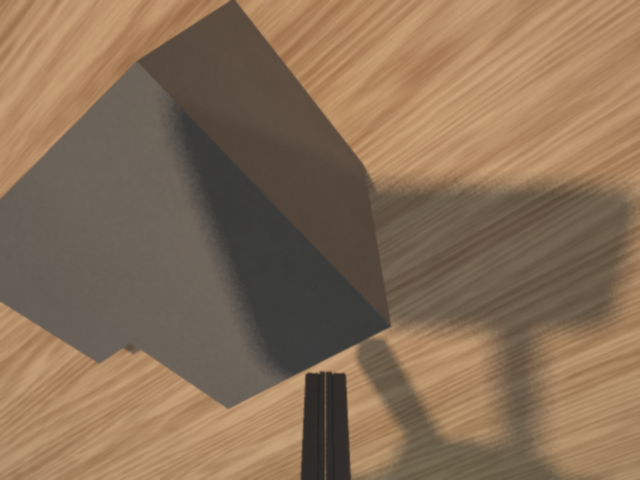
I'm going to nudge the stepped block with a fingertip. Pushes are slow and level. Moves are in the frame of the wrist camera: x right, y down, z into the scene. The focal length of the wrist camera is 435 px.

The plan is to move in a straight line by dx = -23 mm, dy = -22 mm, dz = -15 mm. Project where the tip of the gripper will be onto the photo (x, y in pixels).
(214, 304)

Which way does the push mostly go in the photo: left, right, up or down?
left

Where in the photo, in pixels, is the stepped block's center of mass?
(185, 212)

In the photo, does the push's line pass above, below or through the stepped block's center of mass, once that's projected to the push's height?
Through it

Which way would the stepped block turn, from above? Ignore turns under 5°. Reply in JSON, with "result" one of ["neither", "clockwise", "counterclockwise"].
{"result": "neither"}
